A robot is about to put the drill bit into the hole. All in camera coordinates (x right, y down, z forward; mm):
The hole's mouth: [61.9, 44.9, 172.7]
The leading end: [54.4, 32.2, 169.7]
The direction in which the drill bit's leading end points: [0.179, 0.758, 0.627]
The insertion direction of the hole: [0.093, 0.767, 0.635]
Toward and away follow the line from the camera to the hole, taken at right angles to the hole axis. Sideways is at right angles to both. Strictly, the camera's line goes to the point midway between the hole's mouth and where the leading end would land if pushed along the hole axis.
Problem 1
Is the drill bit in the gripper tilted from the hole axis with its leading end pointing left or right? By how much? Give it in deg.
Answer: Right, 5°

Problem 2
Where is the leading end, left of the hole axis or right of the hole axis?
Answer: Left

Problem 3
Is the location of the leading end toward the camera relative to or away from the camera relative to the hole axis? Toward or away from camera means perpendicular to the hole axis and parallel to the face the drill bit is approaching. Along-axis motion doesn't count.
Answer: Away
